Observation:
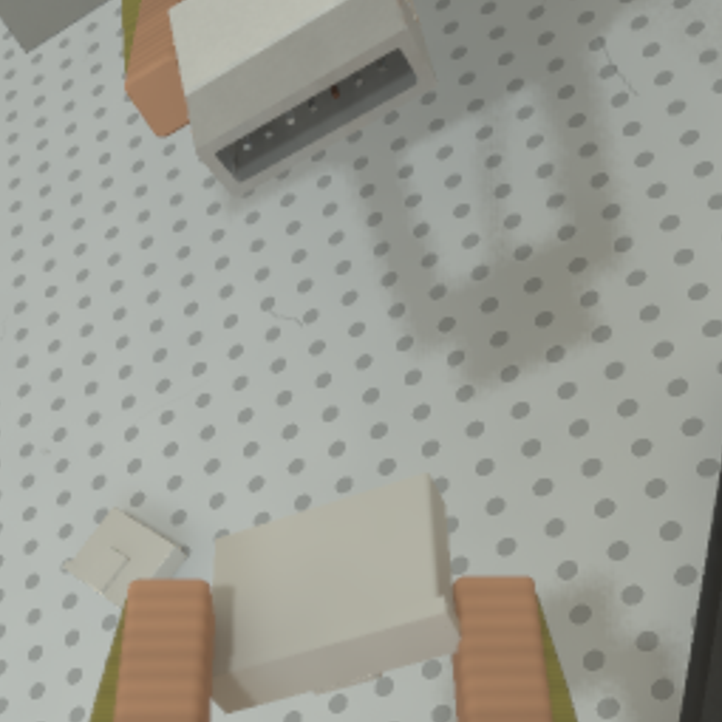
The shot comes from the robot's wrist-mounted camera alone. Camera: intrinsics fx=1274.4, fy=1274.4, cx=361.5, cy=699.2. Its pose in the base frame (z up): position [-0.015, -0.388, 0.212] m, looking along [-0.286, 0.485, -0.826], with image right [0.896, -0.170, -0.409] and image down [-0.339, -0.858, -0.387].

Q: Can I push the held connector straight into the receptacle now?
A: Not yet. Swing the held connector's tail end 8 degrees to the right and 14 degrees away from the viewer, pivoting on its leading end. Turn it 5 degrees anticlockwise, as seen from its tail end. Shift the held connector 8.4 mm to the right and 5.3 mm toward the viewer. Then slide it straight in.
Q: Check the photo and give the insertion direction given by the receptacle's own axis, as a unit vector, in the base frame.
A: [0.02, 0.99, 0.11]
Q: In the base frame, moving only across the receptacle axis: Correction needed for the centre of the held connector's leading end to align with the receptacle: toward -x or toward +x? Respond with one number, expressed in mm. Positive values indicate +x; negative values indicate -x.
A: 9.6
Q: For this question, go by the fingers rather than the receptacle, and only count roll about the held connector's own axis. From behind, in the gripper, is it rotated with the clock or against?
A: against
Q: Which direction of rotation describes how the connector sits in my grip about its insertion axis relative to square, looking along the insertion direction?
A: Counterclockwise
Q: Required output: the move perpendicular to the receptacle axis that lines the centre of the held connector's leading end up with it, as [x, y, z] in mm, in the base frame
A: [9.6, -0.5, 2.7]
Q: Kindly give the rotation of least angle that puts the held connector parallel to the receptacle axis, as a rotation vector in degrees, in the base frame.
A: [15, -1, 4]
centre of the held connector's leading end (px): [328, 521]
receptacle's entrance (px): [315, 118]
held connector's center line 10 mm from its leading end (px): [329, 595]
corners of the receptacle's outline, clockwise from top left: [213, 153], [399, 46], [420, 82], [239, 184]
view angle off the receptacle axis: 43 degrees
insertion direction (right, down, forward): [-0.19, -0.90, 0.38]
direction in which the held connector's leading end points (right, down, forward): [-0.02, -0.81, 0.58]
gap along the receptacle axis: 48.9 mm
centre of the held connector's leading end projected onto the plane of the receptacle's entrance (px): [253, 170]
